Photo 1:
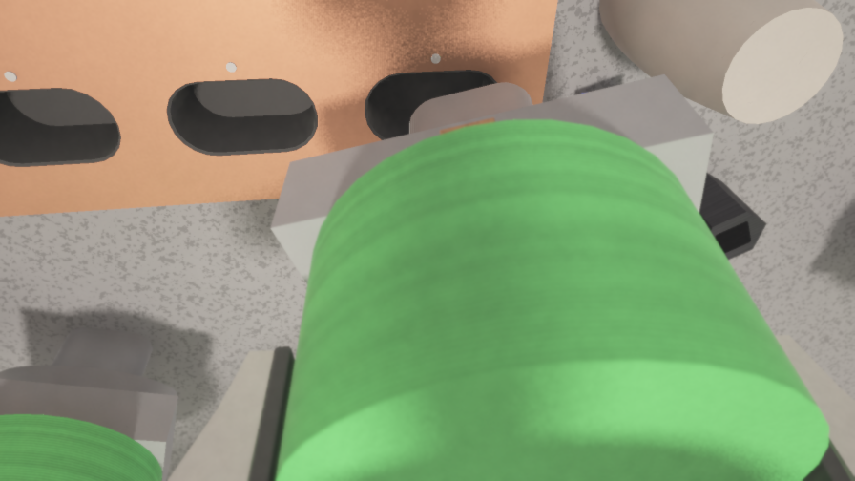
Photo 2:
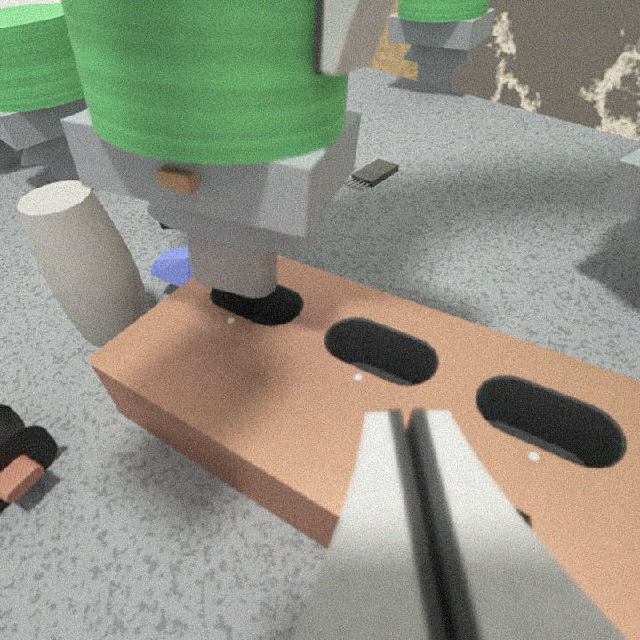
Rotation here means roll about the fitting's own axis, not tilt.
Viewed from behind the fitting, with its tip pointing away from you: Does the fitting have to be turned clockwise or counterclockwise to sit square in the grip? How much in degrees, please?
14° clockwise
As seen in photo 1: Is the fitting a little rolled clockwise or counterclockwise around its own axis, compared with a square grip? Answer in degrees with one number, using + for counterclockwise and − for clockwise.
14
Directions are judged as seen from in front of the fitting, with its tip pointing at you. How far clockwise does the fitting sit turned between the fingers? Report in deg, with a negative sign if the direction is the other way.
14
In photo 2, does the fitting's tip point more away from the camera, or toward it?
Away
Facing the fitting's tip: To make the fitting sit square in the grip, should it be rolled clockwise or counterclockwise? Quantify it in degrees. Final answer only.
14° counterclockwise
